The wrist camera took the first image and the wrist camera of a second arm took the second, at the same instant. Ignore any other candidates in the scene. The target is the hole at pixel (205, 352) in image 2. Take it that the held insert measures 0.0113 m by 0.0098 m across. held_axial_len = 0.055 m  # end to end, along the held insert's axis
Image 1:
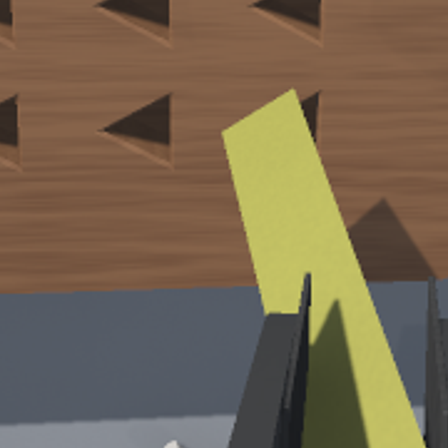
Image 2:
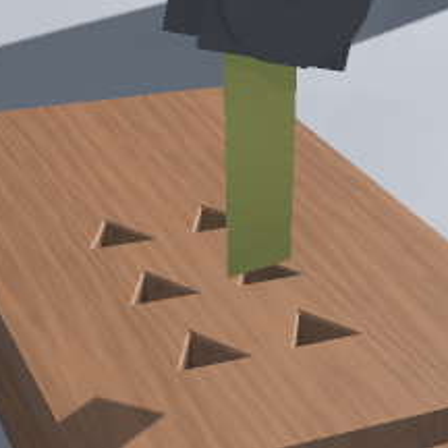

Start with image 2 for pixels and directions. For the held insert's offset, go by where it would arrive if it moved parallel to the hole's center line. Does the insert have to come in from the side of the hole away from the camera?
Yes

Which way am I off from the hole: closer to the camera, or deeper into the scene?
Deeper into the scene.

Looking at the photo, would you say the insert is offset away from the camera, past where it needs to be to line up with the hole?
Yes

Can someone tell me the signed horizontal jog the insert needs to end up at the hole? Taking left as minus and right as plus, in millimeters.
-7.0 mm

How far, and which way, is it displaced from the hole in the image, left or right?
7.0 mm right

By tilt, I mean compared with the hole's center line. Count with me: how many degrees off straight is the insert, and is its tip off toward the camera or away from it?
15 degrees, away from the camera.

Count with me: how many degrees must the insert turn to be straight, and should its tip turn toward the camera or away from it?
15 degrees, toward the camera.

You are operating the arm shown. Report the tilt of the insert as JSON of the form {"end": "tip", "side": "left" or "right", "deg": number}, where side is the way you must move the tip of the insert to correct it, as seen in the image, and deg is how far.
{"end": "tip", "side": "left", "deg": 2}

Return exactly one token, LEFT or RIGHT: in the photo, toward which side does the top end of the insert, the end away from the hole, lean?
LEFT

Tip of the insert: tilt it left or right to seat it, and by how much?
Left by 2°
